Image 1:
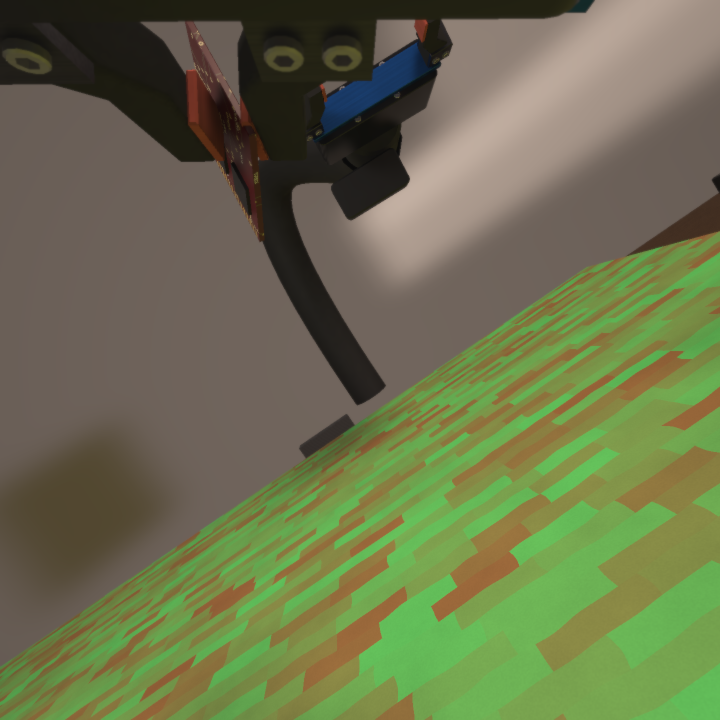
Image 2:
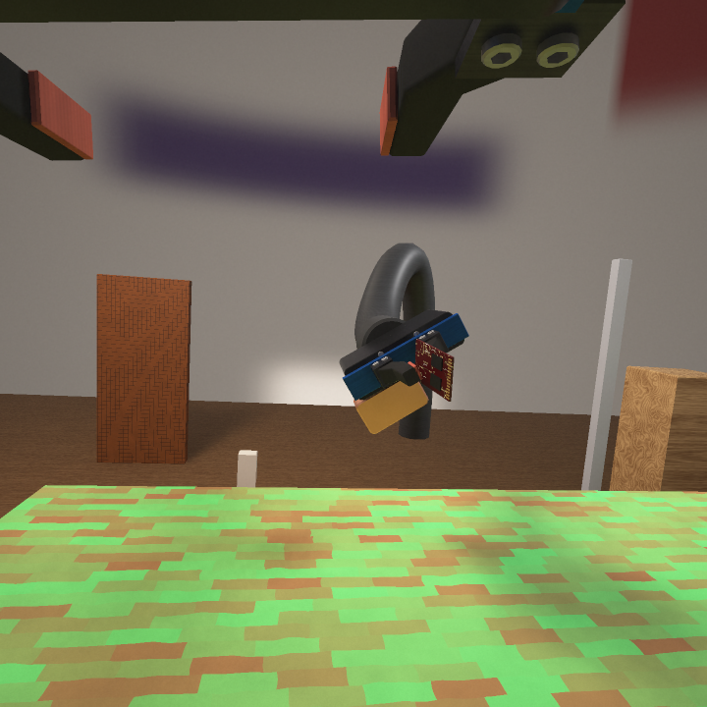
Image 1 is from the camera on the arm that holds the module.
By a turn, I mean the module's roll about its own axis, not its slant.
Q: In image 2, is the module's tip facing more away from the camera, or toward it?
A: toward

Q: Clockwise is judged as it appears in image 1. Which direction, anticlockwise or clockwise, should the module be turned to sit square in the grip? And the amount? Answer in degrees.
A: 28 degrees clockwise
